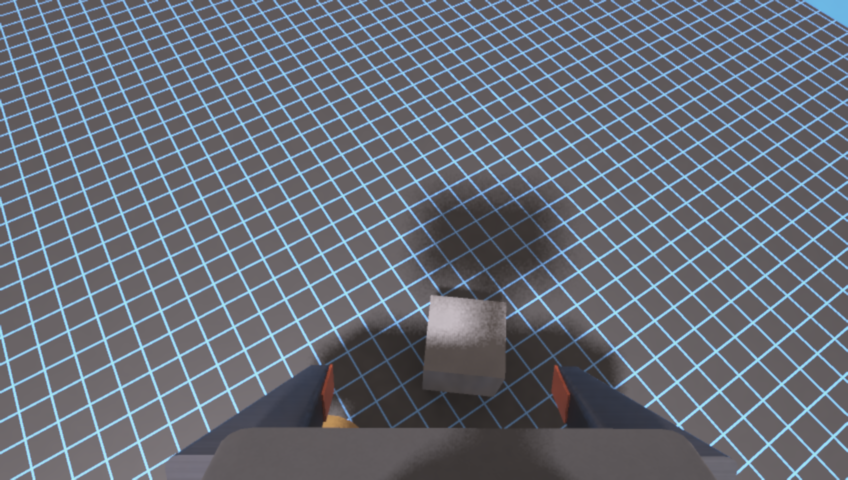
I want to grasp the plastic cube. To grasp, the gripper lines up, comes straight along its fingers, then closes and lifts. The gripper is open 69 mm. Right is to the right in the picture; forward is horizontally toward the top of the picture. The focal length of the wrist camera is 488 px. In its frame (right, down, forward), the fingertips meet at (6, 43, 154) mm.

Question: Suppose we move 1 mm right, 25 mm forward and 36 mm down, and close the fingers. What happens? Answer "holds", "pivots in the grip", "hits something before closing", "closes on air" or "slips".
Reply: holds

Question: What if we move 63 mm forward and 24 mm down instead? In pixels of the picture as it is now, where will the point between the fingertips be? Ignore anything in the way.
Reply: (437, 242)

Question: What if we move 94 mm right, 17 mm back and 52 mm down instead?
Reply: (678, 455)

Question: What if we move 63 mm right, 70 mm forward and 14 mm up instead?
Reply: (614, 174)

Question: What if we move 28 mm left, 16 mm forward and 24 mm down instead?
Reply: (364, 351)

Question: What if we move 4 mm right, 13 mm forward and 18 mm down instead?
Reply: (450, 354)

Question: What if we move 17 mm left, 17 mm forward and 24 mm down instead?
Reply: (392, 348)

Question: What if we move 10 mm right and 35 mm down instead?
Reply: (465, 402)
